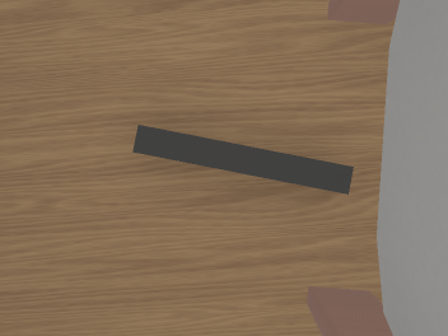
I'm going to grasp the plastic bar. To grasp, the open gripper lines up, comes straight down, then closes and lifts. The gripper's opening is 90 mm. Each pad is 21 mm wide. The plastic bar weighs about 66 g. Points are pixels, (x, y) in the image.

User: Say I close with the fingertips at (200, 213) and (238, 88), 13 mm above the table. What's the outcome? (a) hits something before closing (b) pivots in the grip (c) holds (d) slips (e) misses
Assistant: c
